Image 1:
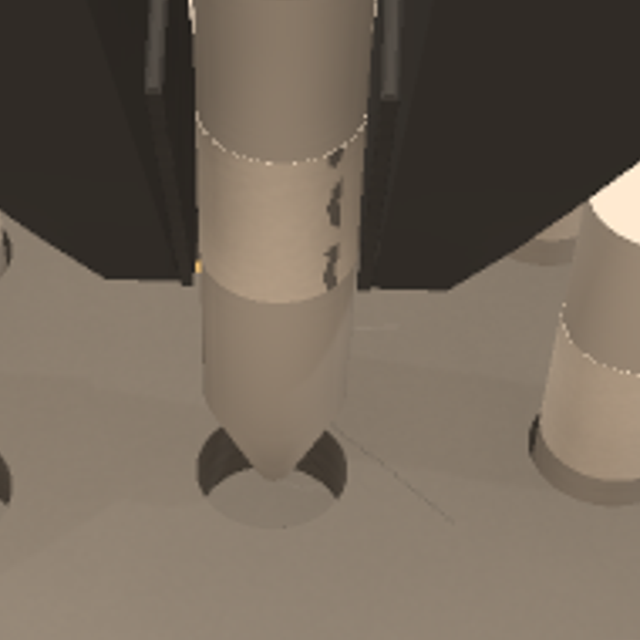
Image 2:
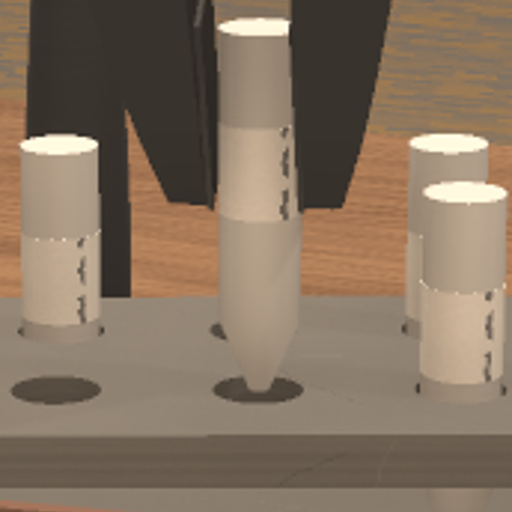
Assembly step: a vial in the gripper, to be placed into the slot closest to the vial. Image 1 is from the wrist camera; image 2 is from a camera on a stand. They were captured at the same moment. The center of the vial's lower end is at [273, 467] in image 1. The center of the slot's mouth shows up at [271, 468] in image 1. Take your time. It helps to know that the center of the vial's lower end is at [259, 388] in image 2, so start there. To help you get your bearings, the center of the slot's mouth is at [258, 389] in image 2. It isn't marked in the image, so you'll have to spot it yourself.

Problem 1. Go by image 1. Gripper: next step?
It's lined up and straight, so push it straight in.
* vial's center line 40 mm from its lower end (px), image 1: [281, 111]
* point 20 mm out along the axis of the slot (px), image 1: [274, 310]
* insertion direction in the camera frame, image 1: [0.02, 0.61, 0.79]
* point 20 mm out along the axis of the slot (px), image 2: [258, 258]
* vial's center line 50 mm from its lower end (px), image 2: [260, 55]
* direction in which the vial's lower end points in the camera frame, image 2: [0.01, 0.96, 0.29]
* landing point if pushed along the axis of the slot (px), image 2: [259, 389]
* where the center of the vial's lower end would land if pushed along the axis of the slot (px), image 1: [273, 468]
